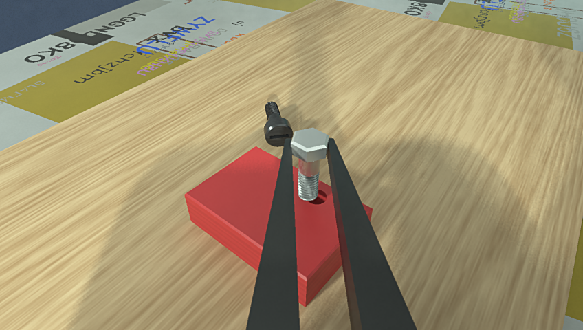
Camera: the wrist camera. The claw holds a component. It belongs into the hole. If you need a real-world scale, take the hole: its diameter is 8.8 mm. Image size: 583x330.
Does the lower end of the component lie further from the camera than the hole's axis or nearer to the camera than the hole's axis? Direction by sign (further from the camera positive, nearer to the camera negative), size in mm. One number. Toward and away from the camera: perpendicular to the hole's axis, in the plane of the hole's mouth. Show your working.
Lower end at (308, 194), hole at (316, 196)
Gap along the axis ≈ 3.4 mm
Pushed straight in, it lands at (307, 200)
Its miss has a component of 4.1 px nearer to the camera
Scale that way ≈ 1.75 px/mm
Offset = 4.1 / 1.75 = 2.3 mm
=> -2.3

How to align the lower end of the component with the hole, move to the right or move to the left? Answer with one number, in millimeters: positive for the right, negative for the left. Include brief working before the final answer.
Lower end at (308, 194), hole at (316, 196)
Gap along the axis ≈ 3.4 mm
Pushed straight in, it lands at (307, 200)
Its miss has a component of 8.4 px to the left
Scale that way ≈ 2.47 px/mm
Offset = 8.4 / 2.47 = 3.4 mm
=> 3.4

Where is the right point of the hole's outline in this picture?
(327, 197)

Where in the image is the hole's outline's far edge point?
(316, 189)

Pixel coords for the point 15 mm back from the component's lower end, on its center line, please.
(309, 165)

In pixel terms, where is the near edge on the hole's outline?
(316, 204)

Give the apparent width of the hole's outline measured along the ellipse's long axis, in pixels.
22

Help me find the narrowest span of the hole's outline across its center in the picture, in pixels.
15

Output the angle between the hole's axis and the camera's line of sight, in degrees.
45

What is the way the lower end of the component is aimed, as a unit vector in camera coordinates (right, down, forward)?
[0.00, 0.77, 0.64]

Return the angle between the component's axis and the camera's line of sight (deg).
46

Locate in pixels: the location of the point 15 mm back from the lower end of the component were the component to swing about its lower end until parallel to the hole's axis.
(309, 165)

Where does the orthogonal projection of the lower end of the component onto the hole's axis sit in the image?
(316, 190)

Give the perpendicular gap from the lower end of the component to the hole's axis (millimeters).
4.1
